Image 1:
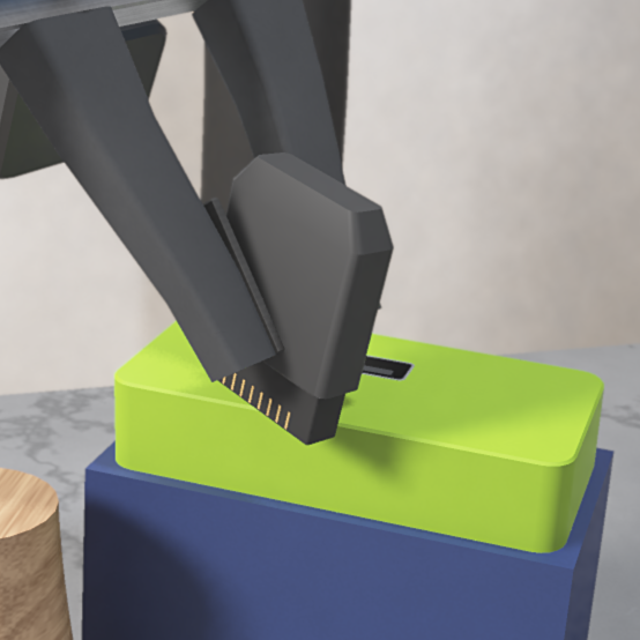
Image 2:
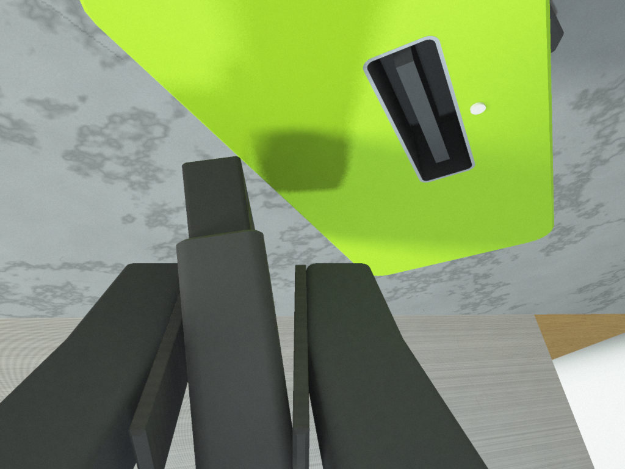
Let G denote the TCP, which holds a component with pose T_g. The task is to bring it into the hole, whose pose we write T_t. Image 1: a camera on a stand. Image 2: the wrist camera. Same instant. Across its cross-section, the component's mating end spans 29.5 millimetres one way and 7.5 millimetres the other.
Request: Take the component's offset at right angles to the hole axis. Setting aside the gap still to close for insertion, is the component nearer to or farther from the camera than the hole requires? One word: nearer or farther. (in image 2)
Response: farther
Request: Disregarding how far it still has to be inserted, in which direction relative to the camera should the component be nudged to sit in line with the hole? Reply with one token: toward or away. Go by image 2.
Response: toward
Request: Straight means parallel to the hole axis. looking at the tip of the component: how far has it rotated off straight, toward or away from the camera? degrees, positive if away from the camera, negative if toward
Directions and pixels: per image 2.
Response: -9°
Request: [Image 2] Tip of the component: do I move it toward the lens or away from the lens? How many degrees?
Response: Away from the lens, 9°
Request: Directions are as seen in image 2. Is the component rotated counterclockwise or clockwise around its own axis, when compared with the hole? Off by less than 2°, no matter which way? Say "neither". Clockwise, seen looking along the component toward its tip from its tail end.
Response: clockwise
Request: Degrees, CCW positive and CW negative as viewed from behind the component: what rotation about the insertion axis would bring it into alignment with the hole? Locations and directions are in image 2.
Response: 27°
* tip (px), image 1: (268, 403)
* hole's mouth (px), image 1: (338, 359)
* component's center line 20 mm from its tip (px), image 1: (290, 309)
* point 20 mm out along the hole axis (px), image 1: (342, 270)
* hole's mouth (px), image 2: (427, 124)
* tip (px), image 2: (224, 202)
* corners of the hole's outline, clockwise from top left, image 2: (364, 63), (433, 36), (472, 167), (423, 181)
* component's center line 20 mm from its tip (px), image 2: (240, 329)
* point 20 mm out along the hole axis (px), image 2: (457, 252)
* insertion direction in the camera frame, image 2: [-0.08, -0.89, 0.44]
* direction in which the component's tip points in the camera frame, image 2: [-0.17, -0.94, 0.30]
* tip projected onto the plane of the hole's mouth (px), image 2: (225, 180)
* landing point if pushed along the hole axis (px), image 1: (267, 423)
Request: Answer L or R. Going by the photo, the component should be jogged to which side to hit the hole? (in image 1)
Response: R
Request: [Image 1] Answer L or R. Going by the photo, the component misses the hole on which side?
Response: L
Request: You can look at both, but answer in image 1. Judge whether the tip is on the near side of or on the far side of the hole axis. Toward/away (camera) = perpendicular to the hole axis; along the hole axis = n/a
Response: near side
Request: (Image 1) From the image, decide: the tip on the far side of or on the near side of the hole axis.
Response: near side
